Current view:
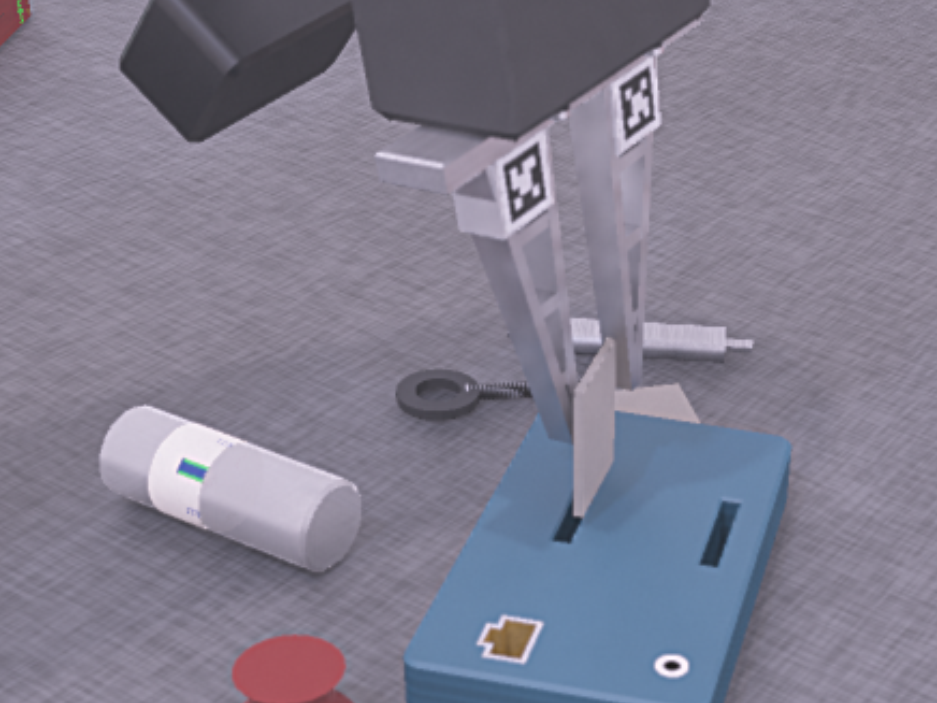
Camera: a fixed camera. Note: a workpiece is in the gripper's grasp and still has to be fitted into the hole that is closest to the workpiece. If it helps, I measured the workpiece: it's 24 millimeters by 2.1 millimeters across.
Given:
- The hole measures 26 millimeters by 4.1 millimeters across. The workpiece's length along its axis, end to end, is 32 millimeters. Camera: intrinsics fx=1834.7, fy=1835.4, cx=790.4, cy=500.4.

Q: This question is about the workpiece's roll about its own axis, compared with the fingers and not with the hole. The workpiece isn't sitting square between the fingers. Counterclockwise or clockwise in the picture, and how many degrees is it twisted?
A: Counterclockwise, 16°
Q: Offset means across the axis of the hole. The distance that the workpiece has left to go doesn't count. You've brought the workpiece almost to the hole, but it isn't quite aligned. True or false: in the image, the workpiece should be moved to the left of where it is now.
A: True
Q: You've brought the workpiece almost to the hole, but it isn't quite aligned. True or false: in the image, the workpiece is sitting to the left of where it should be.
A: False
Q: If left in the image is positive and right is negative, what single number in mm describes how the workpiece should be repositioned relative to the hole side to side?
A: +3.8 mm
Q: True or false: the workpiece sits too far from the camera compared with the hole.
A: True
